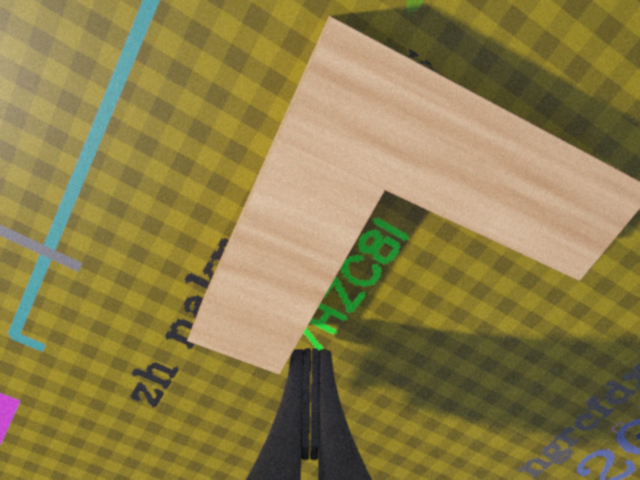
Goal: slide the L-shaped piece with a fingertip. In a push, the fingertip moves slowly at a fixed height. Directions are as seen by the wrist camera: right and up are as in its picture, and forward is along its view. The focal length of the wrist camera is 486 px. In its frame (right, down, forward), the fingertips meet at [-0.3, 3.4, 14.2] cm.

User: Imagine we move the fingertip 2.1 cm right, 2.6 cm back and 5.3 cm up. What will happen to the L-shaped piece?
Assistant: It slides along with almost no turn.

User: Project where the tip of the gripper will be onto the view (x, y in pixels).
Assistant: [397, 158]

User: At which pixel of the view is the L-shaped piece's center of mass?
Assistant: [379, 195]

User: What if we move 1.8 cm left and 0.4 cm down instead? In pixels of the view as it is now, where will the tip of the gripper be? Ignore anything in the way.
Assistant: [248, 368]

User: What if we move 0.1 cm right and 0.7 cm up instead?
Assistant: [314, 331]

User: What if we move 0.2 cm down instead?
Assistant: [311, 363]
